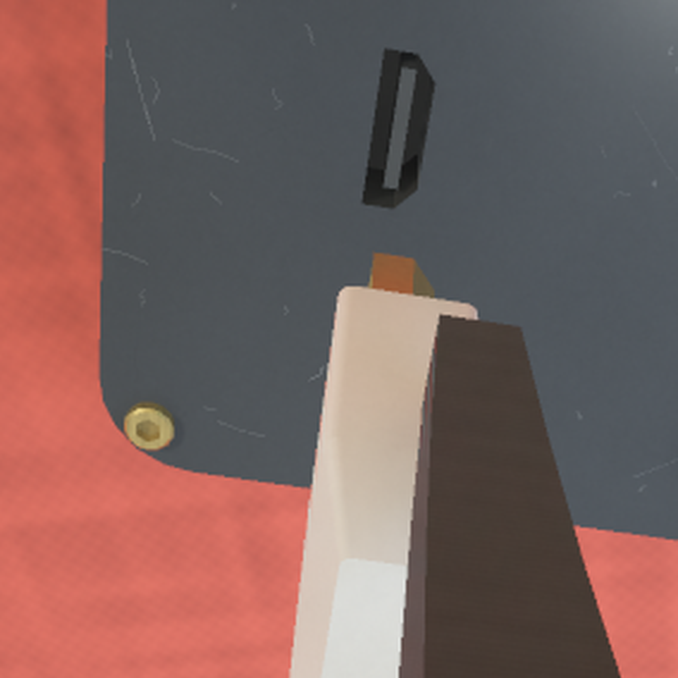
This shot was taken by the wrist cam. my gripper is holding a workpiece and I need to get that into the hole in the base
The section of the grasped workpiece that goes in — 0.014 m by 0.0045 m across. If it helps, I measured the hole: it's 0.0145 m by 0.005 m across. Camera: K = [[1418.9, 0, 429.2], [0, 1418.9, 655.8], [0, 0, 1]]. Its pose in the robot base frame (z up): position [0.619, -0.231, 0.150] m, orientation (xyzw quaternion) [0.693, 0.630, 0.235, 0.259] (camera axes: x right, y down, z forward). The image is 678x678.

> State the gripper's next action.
It's lined up and straight, so guide it straight in.
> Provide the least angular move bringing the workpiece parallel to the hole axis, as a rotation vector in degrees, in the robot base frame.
[0, 0, 0]
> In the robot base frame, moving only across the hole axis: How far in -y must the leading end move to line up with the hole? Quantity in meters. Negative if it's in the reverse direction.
0.0001
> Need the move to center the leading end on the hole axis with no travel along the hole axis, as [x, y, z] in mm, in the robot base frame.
[0.0, -0.1, 0.0]
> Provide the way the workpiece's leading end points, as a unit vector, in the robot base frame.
[0.00, 0.00, -1.00]
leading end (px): (391, 347)
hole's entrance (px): (399, 133)
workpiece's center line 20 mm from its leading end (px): (384, 511)
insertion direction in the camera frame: [0.00, -0.66, 0.76]
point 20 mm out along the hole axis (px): (395, 226)
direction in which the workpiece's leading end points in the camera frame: [0.00, -0.66, 0.76]
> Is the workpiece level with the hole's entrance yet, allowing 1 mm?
no
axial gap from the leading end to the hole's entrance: 0.0400 m
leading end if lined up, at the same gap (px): (390, 347)
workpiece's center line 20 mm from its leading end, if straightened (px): (384, 511)
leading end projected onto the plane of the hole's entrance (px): (400, 133)
